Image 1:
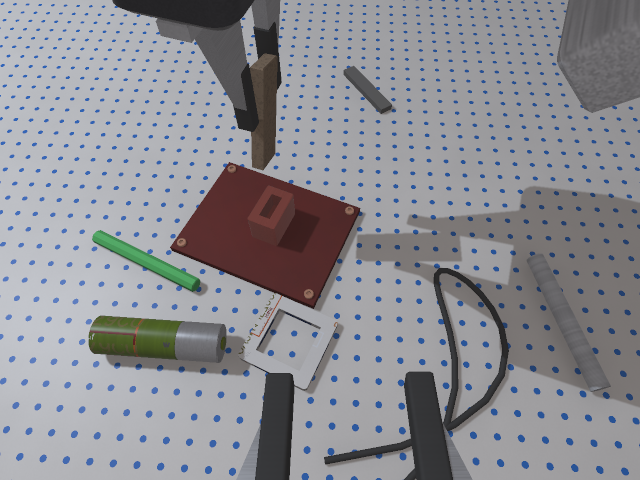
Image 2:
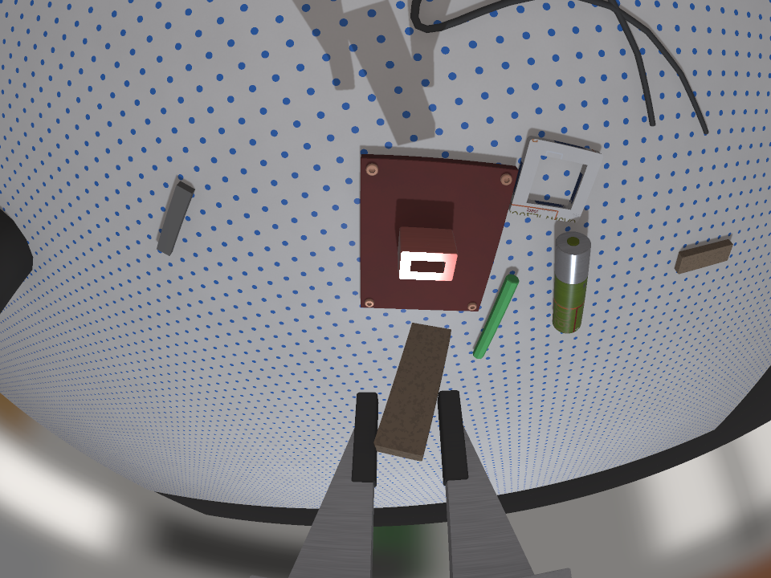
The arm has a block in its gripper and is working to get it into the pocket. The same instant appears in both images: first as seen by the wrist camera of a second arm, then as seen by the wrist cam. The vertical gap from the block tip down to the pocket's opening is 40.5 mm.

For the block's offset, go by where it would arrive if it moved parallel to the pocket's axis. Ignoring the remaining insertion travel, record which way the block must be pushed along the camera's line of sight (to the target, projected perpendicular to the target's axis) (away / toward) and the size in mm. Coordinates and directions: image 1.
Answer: Toward, 1 mm
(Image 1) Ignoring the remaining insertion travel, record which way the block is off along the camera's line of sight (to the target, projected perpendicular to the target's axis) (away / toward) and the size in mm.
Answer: Away, 1 mm
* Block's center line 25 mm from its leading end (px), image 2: (418, 380)
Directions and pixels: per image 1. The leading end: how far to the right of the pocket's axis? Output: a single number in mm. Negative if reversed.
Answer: 1
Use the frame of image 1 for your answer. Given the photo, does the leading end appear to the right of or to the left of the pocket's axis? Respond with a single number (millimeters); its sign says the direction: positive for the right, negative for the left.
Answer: 1
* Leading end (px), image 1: (263, 161)
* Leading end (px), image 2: (431, 330)
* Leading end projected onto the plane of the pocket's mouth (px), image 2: (424, 266)
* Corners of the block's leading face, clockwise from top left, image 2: (413, 322), (450, 329), (449, 337), (413, 331)
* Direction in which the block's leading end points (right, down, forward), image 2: [0.27, -0.66, 0.70]
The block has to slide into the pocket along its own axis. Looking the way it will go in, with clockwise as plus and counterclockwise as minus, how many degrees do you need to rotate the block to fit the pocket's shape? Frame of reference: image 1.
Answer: +5°
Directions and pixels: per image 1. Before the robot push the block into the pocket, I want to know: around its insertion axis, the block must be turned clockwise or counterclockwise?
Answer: Clockwise
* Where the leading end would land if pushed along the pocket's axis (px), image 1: (271, 204)
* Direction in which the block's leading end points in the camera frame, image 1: [-0.09, 0.70, 0.71]
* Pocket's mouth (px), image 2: (427, 266)
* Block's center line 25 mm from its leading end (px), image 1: (263, 119)
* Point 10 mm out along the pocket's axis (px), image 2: (429, 280)
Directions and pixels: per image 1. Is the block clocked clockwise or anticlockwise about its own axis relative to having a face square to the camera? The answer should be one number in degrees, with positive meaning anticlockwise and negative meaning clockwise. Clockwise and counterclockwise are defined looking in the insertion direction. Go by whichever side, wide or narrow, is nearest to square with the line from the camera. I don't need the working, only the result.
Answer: -23
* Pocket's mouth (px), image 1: (270, 206)
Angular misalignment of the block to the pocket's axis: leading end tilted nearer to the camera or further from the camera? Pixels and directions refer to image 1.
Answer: Nearer
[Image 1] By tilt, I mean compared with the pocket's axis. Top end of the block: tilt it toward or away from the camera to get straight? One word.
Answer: toward
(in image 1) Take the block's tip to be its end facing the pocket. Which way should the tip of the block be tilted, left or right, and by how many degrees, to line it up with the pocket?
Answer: Right, 8 degrees
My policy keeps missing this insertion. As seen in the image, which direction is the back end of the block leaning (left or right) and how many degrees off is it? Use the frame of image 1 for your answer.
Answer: Right, 8 degrees
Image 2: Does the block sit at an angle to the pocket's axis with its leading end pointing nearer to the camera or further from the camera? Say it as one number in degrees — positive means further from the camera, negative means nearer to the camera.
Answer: 3
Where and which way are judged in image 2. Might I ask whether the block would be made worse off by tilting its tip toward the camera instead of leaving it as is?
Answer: No
